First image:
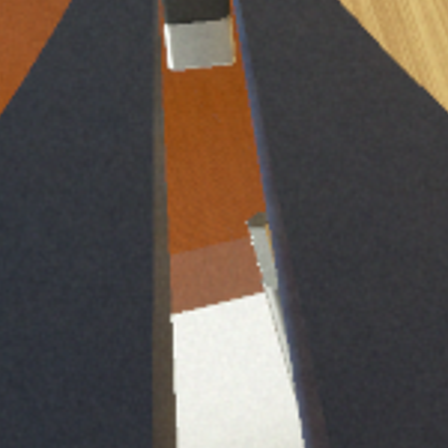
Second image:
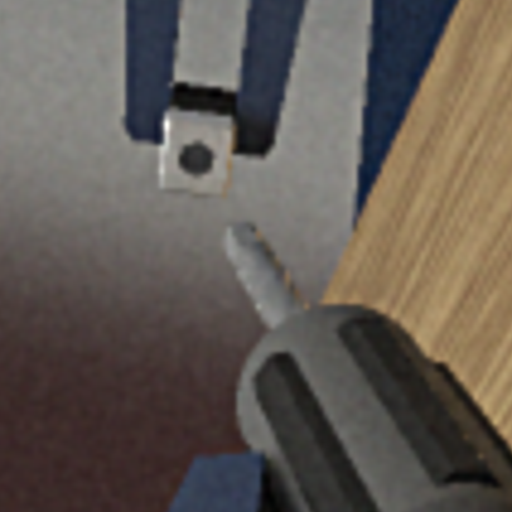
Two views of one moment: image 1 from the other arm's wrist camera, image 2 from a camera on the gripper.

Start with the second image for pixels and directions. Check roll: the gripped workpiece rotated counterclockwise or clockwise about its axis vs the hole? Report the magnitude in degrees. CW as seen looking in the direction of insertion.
Can't tell exactly from this view: probably between 31 degrees clockwise and 1 degree counterclockwise. I'd look again from closer, or from another side.

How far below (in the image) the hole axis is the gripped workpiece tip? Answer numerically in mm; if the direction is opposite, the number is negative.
+3.5

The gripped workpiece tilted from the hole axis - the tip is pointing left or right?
Left

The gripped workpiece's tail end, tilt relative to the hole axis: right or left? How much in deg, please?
Right, 9 degrees

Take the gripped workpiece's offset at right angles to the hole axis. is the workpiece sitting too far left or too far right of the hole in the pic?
too far right

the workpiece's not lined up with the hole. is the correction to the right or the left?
to the left

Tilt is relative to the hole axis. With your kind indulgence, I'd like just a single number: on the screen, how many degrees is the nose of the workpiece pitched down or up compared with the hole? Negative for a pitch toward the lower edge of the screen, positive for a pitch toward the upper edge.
+2°

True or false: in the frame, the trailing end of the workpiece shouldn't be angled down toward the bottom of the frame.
True
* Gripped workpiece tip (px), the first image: (260, 219)
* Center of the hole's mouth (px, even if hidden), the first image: (201, 53)
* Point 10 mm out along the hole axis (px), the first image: (207, 121)
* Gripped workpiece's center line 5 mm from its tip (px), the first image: (269, 248)
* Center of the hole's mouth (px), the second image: (196, 159)
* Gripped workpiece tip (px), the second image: (241, 238)
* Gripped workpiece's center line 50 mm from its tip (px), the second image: (326, 383)
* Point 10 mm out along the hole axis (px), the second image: (194, 176)
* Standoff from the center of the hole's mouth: 27.6 mm
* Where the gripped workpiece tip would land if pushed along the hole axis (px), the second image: (242, 185)
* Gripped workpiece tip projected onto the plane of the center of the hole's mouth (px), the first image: (245, 40)

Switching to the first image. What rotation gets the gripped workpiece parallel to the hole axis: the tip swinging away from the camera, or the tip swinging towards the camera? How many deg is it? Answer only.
0 degrees
